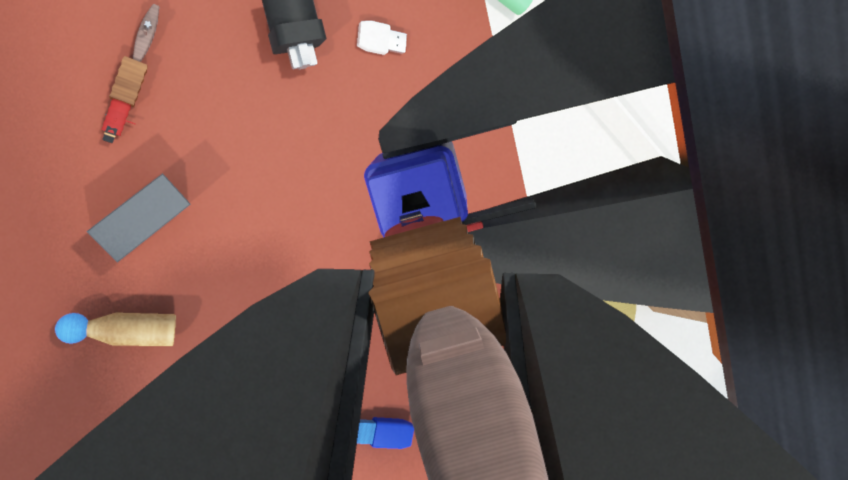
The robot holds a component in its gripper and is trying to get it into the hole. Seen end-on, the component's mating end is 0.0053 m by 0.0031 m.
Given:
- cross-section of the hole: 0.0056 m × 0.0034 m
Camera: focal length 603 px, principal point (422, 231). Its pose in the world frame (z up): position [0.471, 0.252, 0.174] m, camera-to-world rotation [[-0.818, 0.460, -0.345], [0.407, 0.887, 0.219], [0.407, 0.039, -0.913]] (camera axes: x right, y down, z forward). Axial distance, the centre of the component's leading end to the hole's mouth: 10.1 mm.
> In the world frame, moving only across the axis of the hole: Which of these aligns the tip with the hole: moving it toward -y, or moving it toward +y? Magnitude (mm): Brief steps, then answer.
Move to the right ≈ -0.3 mm, along [-0.79, 0.41, 0.45]
Move toward the bottom of the picture ≈ -1.3 mm, along [0.35, 0.91, -0.20]
y: -0.3 × 0.41 + -1.3 × 0.91 = -1.3 mm
So: 1.3 mm -y
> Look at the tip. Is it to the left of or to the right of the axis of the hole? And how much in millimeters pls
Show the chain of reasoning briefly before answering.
Tip at (411, 221), hole at (413, 201)
Gap along the axis ≈ 10.1 mm
Pushed straight in, it lands at (415, 208)
Its miss has a component of 1.8 px to the right
Scale that way ≈ 5.35 px/mm
Offset = 1.8 / 5.35 = 0.3 mm
So: 0.3 mm right
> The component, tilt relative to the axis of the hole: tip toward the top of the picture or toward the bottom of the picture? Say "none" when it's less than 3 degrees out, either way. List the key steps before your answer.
Tip at (411, 221)
50 mm back along its center line: (447, 341)
If it were straight, that would be at (374, 356)
The difference has a component of 14.9 px toward the top of the picture
At about 10.08 px/mm, that's 14.9 / 10.08 = 1.5 mm
Its back end leans asin(1.5 / 50) = 2° that way, so its tip points toward the bottom of the picture
So: none
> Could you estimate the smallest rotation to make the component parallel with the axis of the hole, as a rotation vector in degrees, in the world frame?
[1, 8, -1]
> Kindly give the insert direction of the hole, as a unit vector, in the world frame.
[-0.49, 0.00, -0.87]
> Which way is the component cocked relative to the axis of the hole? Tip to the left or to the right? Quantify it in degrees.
8 degrees left
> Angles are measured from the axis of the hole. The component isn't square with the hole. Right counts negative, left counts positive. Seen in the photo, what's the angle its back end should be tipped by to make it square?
8°
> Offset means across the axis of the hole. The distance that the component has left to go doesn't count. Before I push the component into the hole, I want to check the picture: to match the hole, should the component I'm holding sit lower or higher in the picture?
higher
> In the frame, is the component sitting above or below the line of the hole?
Below
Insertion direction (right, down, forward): [0.05, -0.26, 0.96]
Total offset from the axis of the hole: 1.3 mm
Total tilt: 8 degrees
